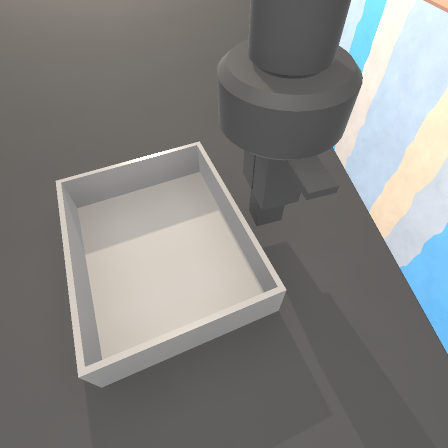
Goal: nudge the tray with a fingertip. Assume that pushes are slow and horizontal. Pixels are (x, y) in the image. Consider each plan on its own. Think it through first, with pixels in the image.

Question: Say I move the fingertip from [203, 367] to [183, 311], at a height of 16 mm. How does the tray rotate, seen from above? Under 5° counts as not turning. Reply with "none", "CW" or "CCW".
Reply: Center of mass: [161, 246]
The line of the push goes through the center of mass.
That leaves almost no lever to turn it.
Answer: none

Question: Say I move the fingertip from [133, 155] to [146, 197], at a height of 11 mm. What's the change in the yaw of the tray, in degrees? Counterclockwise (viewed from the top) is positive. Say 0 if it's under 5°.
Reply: Center of mass: [161, 246]
The line of the push goes through the center of mass.
That leaves almost no lever to turn it.
Answer: 0
